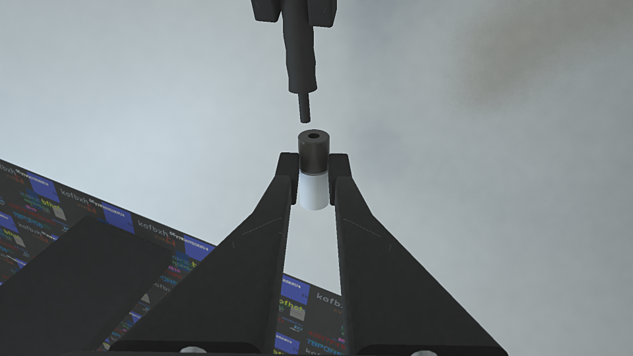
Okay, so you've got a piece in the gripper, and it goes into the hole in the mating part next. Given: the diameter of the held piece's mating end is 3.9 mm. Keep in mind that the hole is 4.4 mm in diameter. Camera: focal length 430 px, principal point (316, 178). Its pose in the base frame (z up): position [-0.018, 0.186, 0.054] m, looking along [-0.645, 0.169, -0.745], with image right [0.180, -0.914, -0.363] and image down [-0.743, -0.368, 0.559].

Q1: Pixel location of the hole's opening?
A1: (313, 135)
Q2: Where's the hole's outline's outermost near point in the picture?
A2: (313, 138)
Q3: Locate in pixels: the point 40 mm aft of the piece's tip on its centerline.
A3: (296, 7)
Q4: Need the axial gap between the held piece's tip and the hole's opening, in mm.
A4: 8 mm
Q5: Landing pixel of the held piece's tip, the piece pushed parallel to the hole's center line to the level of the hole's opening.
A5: (305, 141)
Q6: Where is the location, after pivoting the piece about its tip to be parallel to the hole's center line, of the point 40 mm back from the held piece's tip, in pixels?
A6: (303, 7)
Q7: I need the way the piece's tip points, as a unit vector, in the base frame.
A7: [-0.96, -0.28, 0.07]
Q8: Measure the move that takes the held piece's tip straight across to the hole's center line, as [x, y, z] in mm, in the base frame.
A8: [-0.2, -1.1, -5.5]
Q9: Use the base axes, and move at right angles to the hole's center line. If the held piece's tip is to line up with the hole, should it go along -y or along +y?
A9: -y
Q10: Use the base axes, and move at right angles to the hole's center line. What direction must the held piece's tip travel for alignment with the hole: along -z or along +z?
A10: -z
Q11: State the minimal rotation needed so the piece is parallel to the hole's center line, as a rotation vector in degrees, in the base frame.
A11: [0, 1, -3]
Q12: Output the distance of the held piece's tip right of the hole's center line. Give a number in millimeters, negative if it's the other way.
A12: -3
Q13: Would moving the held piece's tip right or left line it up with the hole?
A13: right
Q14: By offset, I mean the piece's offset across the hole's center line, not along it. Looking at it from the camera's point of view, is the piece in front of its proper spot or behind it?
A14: front
